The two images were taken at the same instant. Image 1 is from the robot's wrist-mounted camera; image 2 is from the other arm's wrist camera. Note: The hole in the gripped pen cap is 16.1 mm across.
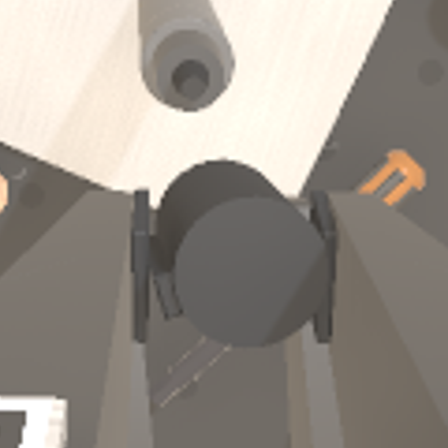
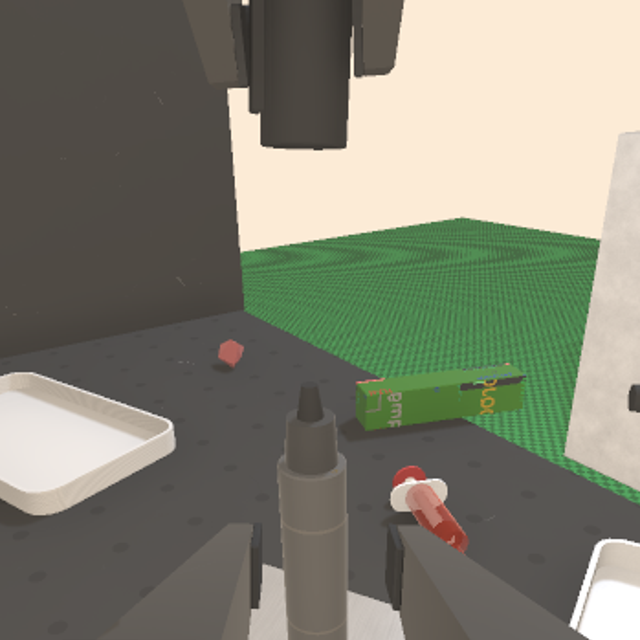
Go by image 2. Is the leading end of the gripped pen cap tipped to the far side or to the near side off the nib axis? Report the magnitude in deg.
7° to the near side
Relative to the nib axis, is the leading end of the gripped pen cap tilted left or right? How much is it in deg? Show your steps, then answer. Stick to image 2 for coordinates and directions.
Leading end at x=303, y=147
20 mm back along its center line: x=305, y=44
If it were straight, that would be at x=300, y=43
The difference has a component of 5.7 px right
At about 4.71 px/mm, that's 5.7 / 4.71 = 1.2 mm
Its back end leans asin(1.2 / 20) = 3° that way, so its leading end points left
Answer: 3° left
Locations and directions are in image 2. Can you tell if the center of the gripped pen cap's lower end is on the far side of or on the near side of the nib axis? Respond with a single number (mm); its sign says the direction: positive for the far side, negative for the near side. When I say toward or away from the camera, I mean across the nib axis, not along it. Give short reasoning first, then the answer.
Image 2: leading end at x=303, y=147, nib at x=309, y=384
Image 1: leading end at x=220, y=222, nib at x=193, y=88
Let g be the gap along the axis, d the offset away from image 2's camera, and s the offset to the right in image 2
s ≈ 0.5 mm
In image 2 it looks 53.3 mm out along the axis: 0.92 g + 0.38 d = 53.3
In image 1 it looks 20.6 mm out along the axis: 0.22 g - 0.96 d + 0.16 s = 20.6
Solving: g = 61.0 mm, d = -7.4 mm
Answer: -7.4
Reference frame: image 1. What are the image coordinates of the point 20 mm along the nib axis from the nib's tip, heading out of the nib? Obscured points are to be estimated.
x=198, y=111
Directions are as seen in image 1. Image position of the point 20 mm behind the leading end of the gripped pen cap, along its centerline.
x=238, y=252
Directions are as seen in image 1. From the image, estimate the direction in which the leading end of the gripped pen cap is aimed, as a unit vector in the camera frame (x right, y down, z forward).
[-0.10, -0.04, 0.99]
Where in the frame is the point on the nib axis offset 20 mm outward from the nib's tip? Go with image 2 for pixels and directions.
x=307, y=314
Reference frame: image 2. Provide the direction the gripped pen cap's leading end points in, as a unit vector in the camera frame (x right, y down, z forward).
[-0.02, 0.94, 0.35]
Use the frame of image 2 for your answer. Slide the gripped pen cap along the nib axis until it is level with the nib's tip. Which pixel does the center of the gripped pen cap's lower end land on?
x=311, y=395
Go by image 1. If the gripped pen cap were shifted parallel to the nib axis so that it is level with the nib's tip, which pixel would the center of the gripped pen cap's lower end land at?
x=198, y=125
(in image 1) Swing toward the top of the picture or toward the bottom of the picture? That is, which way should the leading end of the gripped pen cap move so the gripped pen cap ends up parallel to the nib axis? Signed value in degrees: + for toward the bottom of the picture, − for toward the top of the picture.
-7
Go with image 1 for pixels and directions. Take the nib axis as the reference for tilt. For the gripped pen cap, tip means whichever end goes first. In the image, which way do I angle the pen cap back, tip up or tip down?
Tip up
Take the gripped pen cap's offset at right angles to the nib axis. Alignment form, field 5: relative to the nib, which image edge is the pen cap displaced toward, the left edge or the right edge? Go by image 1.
Right edge
